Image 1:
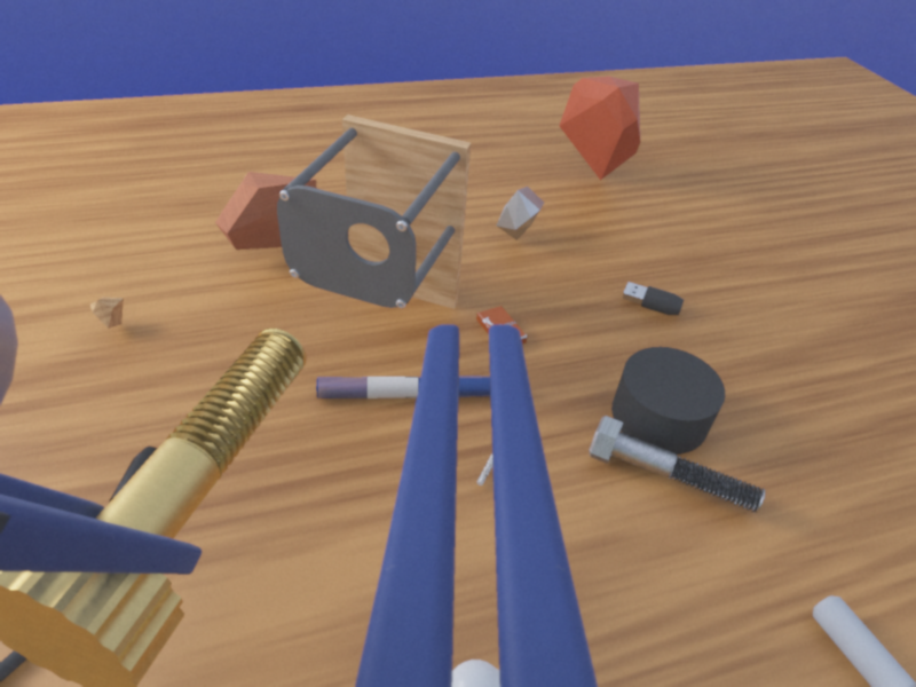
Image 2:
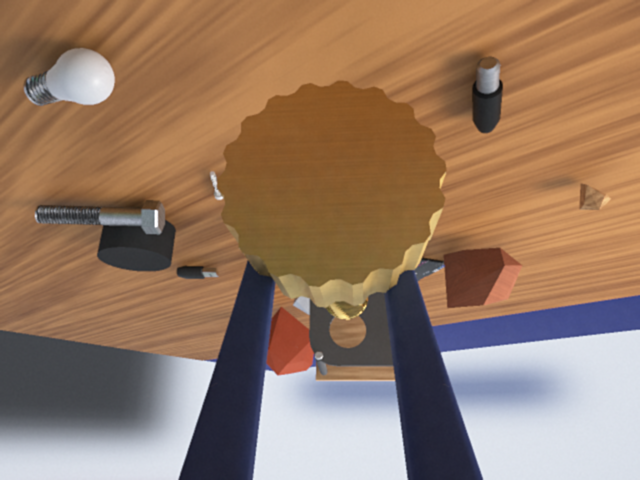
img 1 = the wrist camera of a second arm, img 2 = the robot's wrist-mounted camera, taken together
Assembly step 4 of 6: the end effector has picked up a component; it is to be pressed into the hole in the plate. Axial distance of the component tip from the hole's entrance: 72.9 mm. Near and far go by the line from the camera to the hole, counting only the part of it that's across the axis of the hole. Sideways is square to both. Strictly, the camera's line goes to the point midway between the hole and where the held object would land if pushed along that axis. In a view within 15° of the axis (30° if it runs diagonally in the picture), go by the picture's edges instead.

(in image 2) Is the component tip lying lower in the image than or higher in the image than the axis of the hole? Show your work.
Tip at (345, 296), hole at (347, 329)
Gap along the axis ≈ 72.9 mm
Pushed straight in, it lands at (345, 332)
Its miss has a component of 3.4 px down in the image
Scale that way ≈ 1.76 px/mm
Offset = 3.4 / 1.76 = 1.9 mm
Answer: lower
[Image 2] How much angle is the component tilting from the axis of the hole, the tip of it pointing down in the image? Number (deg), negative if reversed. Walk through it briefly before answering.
Tip at (345, 296)
50 mm back along its center line: (340, 262)
If it were straight, that would be at (344, 255)
The difference has a component of 7.4 px down in the image
At about 2.83 px/mm, that's 7.4 / 2.83 = 2.6 mm
Its tail end leans asin(2.6 / 50) = 3° that way, so its tip points up in the image
Answer: -3
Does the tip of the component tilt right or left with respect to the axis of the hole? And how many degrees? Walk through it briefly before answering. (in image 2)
Tip at (345, 296)
50 mm back along its center line: (340, 262)
If it were straight, that would be at (344, 255)
The difference has a component of 4.2 px left
At about 3.02 px/mm, that's 4.2 / 3.02 = 1.4 mm
Its tail end leans asin(1.4 / 50) = 2° that way, so its tip points right
Answer: 2° right
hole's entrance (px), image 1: (367, 244)
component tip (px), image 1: (282, 349)
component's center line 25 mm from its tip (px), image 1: (245, 395)
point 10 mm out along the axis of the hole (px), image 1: (357, 257)
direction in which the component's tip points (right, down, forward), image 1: [0.31, -0.60, 0.74]
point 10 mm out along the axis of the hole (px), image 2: (347, 325)
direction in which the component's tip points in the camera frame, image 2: [0.08, 0.36, 0.93]
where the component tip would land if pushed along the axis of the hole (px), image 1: (369, 241)
